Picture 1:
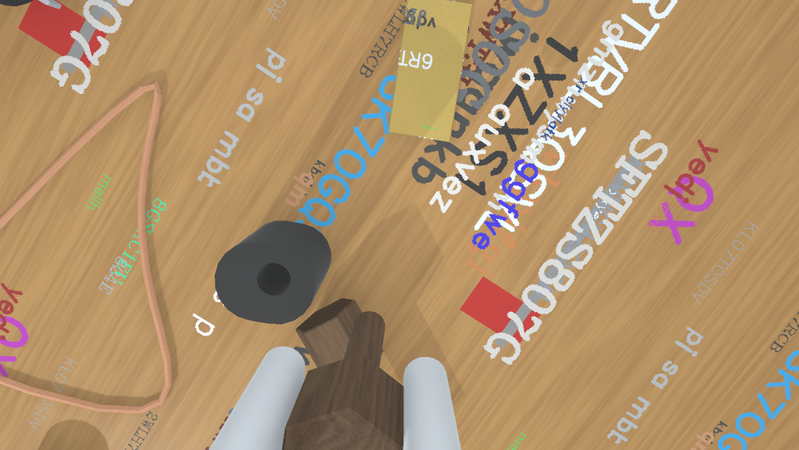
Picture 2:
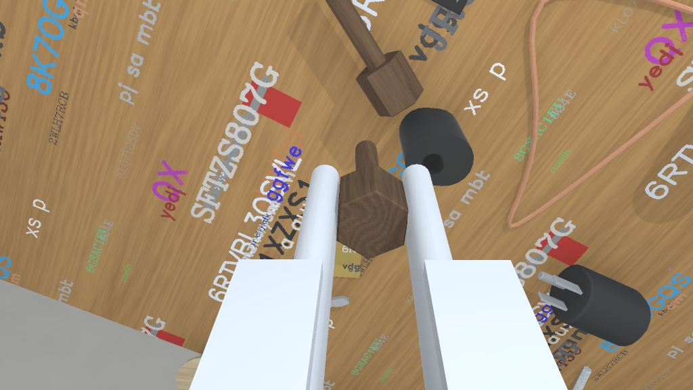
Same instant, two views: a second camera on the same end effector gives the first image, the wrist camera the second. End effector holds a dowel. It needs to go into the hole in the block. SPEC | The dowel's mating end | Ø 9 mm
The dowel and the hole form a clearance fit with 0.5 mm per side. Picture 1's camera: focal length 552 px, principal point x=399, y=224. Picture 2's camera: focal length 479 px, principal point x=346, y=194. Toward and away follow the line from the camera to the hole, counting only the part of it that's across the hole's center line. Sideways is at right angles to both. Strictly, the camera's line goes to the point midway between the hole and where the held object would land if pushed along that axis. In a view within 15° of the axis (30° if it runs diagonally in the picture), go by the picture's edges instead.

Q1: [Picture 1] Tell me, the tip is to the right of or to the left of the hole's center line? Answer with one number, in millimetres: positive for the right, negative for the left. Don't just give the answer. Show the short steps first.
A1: Tip at x=369, y=326, hole at x=273, y=279
Gap along the axis ≈ 6.6 mm
Pushed straight in, it lands at x=370, y=317
Its miss has a component of 104.2 px to the right
Scale that way ≈ 3.39 px/mm
Offset = 104.2 / 3.39 = 30.7 mm
Answer: 30.7
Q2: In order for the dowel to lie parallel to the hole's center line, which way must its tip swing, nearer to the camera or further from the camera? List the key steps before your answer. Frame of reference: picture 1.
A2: If it were straight, the dowel would be seen about 21° from end-on
It's seen about 23° from end-on
Its rear end leans 23 - 21 = 2° further from the camera, so its tip points nearer to the camera
Answer: Further
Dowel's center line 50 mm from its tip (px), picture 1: x=348, y=425
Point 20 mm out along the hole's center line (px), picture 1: x=255, y=301
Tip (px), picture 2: x=365, y=150
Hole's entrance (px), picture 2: x=433, y=164
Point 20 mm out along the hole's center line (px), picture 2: x=439, y=185
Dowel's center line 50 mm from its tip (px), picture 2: x=370, y=205
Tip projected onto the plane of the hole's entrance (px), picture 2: x=365, y=144
